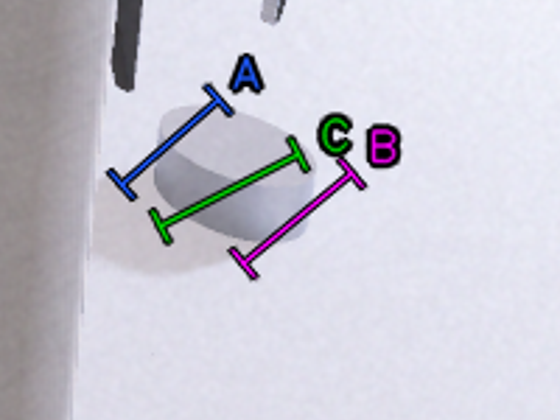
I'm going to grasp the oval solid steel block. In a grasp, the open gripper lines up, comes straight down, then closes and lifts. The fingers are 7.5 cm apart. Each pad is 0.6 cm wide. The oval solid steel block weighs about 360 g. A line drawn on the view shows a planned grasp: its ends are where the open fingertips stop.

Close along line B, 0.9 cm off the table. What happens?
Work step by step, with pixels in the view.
Open fingertips: (243, 263) and (351, 173)
Way in: clear.
The fingers overlap it by 1.3 cm from their tips.
They only catch its edge, so the first finger pushes it aside.
Answer: A finger catches its edge, and pushes it aside.
